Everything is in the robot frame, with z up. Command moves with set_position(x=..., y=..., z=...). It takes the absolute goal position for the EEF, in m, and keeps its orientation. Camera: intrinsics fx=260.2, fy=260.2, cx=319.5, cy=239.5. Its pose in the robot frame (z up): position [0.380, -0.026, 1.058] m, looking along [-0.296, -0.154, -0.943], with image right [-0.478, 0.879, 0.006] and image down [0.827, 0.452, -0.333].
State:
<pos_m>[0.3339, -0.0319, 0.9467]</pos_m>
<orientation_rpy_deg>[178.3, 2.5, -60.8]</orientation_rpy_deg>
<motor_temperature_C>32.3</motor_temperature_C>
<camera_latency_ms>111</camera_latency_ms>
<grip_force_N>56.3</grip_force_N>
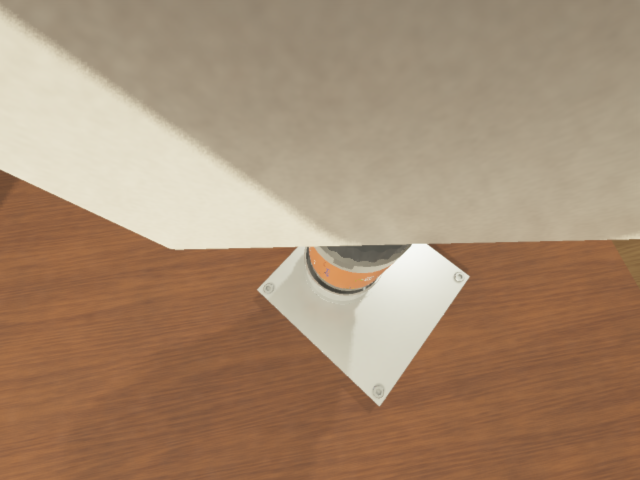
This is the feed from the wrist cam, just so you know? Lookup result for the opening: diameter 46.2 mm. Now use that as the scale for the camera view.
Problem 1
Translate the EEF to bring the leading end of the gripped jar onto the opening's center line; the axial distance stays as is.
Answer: set_position(x=0.3348, y=-0.0326, z=0.9467)
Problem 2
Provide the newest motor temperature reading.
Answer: 32.3 C
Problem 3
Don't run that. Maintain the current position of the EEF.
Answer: set_position(x=0.3339, y=-0.0319, z=0.9467)
